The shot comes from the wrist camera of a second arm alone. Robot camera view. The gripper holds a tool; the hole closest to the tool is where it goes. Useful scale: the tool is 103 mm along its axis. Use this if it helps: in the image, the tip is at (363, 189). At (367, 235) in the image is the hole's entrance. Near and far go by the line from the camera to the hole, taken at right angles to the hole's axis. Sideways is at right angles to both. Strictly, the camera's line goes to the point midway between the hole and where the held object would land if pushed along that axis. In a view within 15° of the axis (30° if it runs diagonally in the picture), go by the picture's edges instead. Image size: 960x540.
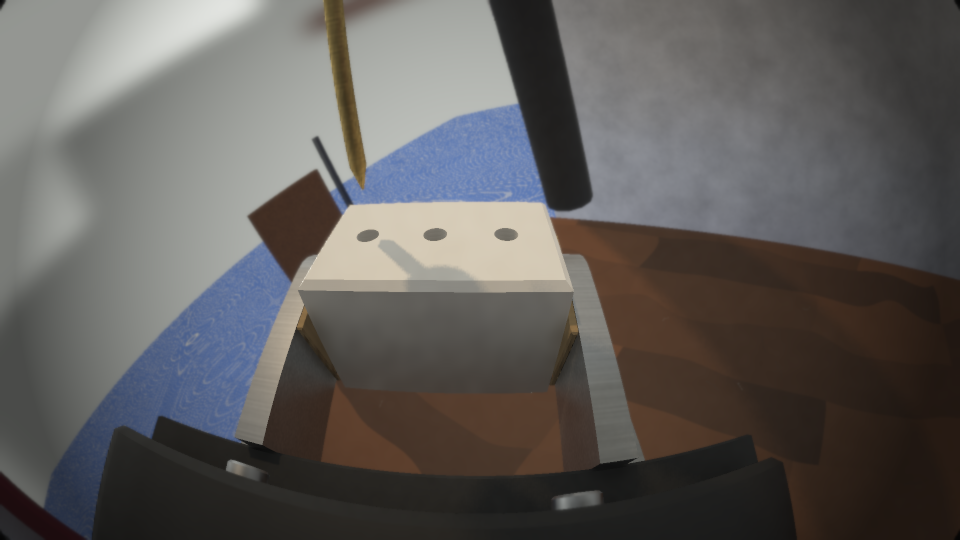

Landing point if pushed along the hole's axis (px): (371, 232)
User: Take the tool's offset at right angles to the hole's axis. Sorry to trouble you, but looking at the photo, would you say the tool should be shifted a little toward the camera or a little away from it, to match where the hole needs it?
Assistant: toward
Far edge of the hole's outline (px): (366, 229)
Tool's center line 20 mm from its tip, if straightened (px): (346, 76)
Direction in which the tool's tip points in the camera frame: [0.04, 0.79, 0.61]
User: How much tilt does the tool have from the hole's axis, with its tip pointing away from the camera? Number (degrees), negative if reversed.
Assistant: -1
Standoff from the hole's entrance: 9.0 mm
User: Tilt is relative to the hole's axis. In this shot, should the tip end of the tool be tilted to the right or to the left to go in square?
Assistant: It should be tilted to the left.
